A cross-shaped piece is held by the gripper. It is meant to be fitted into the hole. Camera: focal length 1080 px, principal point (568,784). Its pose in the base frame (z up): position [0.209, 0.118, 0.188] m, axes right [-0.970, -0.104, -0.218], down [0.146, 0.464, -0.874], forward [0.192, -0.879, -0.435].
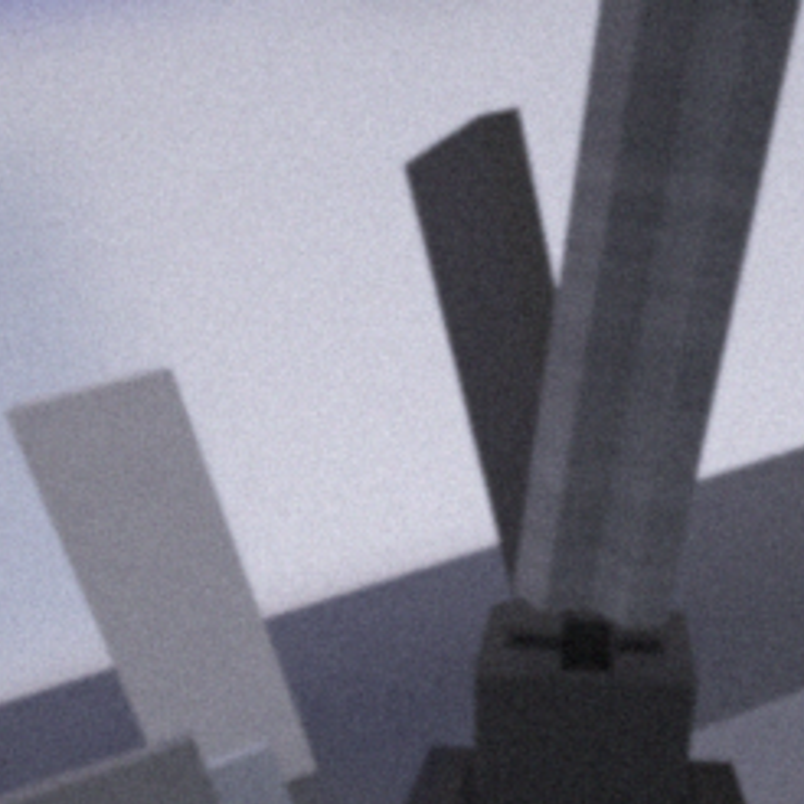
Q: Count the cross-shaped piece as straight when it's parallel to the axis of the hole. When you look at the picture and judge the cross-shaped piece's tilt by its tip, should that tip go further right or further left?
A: The tip should go further right.
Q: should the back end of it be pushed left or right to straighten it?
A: left
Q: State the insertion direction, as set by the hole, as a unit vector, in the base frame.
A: [0.26, 0.00, -0.97]
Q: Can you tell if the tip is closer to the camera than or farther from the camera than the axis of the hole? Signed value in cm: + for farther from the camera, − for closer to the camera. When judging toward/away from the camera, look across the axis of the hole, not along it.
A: -0.96
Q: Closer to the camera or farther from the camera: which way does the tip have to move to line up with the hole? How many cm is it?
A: 0.96 cm farther
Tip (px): (593,595)
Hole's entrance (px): (587,639)
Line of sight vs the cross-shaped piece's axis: 72°
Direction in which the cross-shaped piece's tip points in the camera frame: [-0.16, 0.87, 0.47]
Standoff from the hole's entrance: 0.80 cm
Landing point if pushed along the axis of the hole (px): (589,674)
